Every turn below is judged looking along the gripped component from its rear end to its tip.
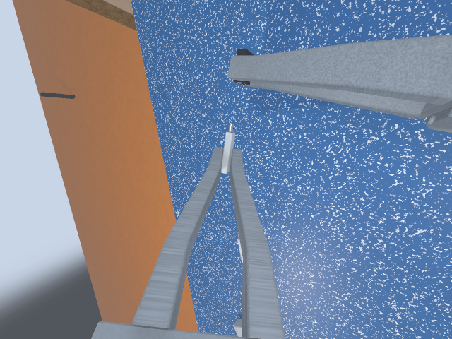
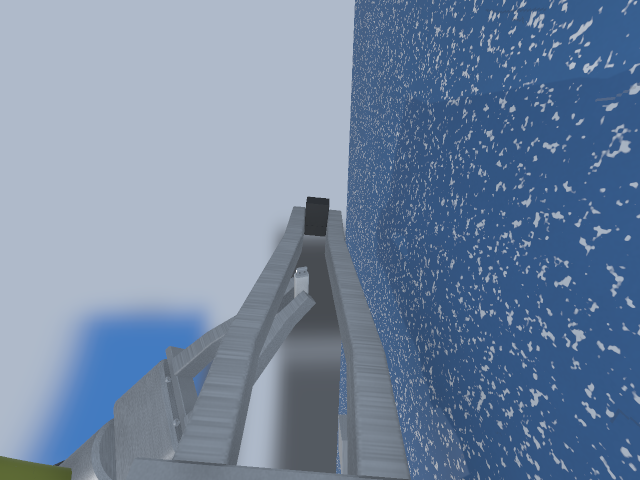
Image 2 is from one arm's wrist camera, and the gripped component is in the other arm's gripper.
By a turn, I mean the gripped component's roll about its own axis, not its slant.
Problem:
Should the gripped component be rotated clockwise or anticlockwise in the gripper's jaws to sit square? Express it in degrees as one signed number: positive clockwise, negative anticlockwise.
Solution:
17
